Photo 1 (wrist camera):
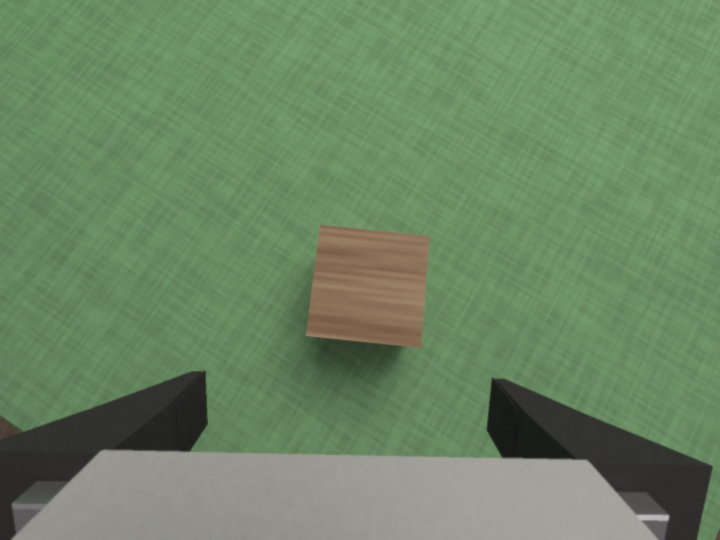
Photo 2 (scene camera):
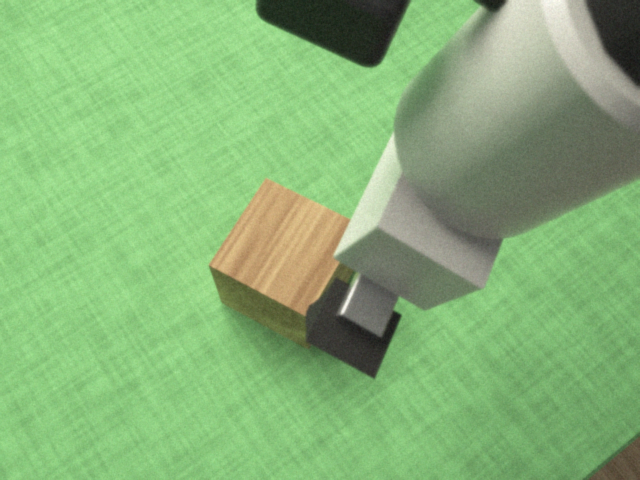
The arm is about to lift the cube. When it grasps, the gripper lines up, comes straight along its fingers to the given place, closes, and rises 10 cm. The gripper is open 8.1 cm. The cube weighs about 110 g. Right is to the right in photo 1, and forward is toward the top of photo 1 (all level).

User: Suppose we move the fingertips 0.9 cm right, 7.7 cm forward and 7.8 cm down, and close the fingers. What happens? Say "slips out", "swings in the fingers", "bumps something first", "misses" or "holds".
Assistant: holds
